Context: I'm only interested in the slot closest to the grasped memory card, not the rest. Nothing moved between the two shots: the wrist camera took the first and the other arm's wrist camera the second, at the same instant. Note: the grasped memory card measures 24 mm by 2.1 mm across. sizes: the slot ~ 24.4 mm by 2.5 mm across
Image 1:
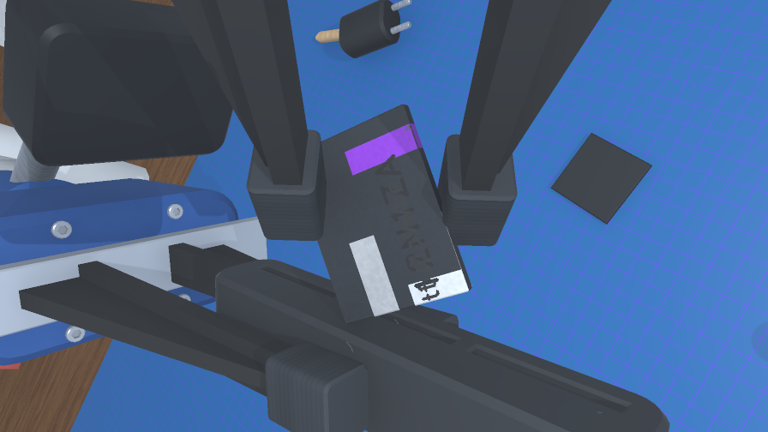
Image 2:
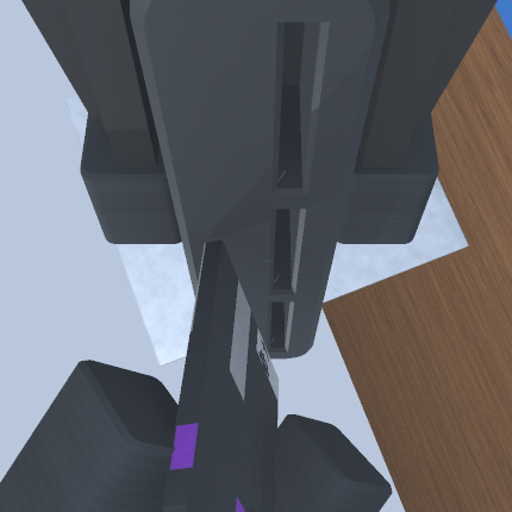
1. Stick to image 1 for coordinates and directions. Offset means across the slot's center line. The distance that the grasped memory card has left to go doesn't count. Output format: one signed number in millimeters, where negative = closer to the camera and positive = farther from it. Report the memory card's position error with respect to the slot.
-6.9
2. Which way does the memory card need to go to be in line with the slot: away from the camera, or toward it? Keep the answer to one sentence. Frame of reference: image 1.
It needs to go away from the camera.
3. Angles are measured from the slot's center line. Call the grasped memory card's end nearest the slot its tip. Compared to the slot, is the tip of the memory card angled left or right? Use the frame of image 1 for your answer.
Right.
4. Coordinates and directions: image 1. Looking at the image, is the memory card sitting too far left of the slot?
No
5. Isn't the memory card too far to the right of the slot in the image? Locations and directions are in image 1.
Yes
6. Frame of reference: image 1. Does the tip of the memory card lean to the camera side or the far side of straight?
It leans to the camera side, by 14.6°.
